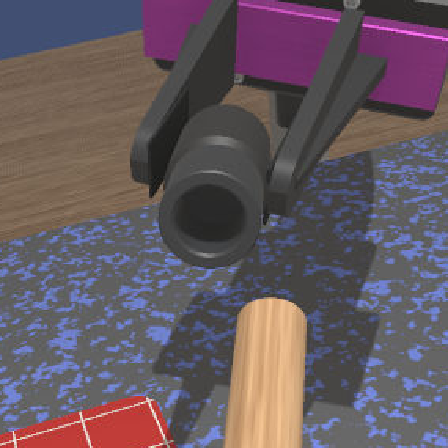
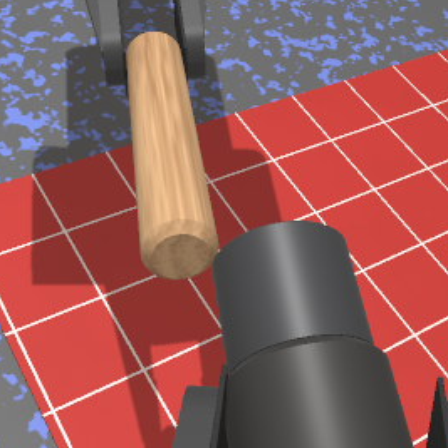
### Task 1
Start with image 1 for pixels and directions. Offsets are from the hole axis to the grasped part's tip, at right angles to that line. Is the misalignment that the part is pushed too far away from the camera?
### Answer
Yes
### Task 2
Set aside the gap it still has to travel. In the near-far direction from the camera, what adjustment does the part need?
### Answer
Move it nearer the camera.
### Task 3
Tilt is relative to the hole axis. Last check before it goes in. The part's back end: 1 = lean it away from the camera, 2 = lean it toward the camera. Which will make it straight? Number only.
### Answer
2
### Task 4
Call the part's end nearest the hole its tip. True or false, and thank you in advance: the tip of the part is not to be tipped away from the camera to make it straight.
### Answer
False
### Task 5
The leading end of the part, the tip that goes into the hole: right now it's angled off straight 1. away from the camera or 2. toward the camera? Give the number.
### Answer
2
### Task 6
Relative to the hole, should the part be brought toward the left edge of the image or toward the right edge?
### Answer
It should be brought toward the left edge.
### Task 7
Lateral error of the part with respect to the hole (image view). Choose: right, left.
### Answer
Right
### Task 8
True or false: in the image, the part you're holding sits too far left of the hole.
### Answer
False
